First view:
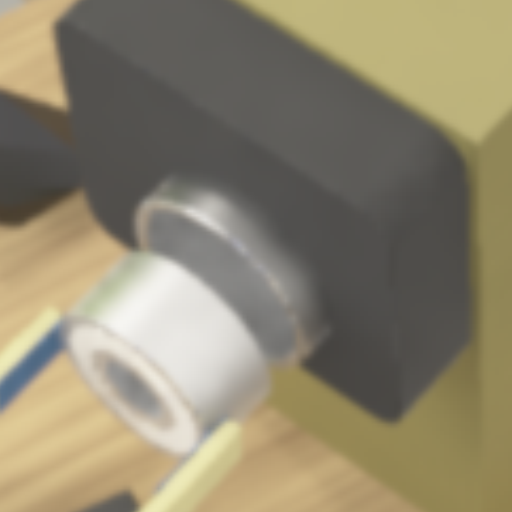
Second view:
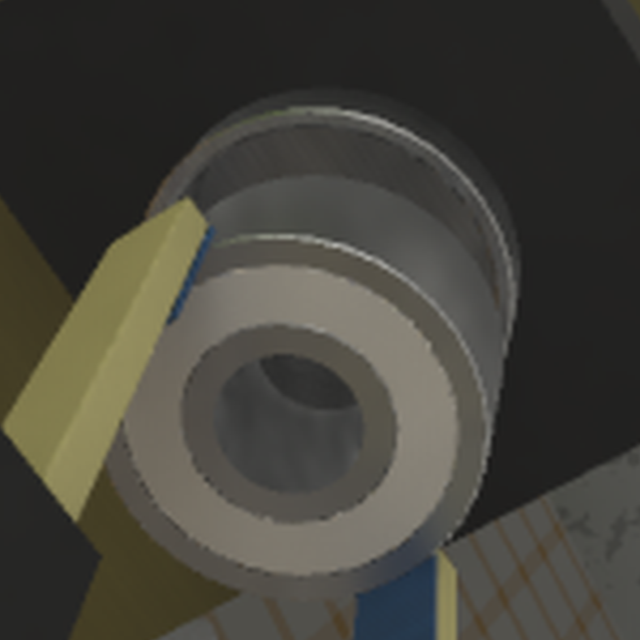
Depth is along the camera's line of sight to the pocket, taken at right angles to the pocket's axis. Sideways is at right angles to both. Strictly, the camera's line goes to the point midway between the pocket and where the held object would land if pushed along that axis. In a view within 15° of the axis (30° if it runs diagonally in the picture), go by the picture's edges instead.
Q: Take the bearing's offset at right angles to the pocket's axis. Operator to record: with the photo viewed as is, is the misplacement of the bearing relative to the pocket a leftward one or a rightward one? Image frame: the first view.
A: Rightward

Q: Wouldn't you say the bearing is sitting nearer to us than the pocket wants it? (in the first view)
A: Yes
